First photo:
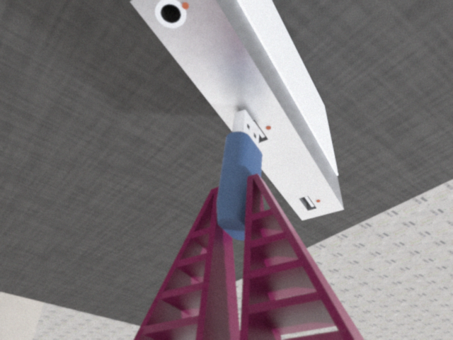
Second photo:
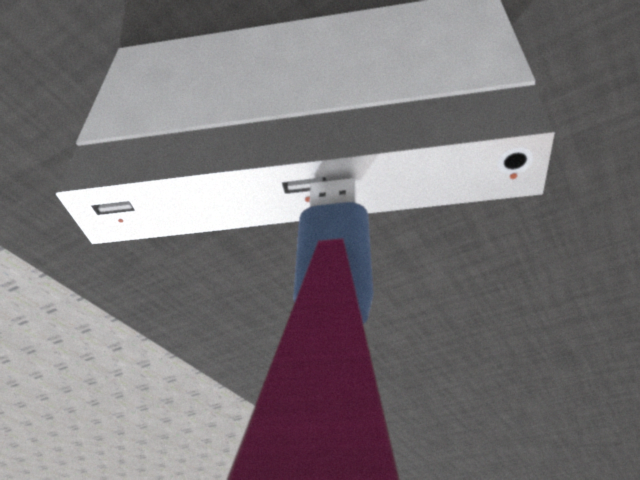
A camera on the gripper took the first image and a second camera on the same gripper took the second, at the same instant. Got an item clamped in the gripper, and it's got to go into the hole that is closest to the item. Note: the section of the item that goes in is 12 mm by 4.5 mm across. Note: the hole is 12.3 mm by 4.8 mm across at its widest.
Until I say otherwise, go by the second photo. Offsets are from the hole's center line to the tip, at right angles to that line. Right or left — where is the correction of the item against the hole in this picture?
Left
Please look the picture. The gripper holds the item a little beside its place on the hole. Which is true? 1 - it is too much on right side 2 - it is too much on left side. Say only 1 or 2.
1
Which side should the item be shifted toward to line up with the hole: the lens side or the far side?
the far side
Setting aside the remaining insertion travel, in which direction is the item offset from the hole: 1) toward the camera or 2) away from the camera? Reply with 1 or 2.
1
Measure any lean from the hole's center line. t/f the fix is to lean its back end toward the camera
false
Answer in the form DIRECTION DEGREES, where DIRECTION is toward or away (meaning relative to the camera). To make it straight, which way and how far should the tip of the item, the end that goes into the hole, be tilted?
toward 6
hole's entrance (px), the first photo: (256, 132)
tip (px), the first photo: (247, 121)
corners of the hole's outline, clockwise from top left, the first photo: (243, 124), (254, 119), (268, 139), (257, 143)
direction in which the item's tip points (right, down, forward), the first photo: [0.11, -0.80, 0.59]
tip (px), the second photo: (333, 186)
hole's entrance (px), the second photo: (304, 185)
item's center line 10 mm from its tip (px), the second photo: (333, 210)
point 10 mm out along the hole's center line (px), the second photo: (303, 212)
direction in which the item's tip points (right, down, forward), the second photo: [0.02, -0.69, 0.72]
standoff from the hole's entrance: 1 mm
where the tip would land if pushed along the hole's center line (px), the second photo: (333, 182)
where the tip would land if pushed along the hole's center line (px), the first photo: (247, 118)
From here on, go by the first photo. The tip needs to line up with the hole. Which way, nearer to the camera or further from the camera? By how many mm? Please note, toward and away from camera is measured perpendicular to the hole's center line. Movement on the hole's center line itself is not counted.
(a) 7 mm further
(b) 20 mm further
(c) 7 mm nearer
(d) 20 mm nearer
a
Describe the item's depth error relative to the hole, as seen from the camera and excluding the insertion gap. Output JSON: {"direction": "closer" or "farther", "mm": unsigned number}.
{"direction": "closer", "mm": 7}
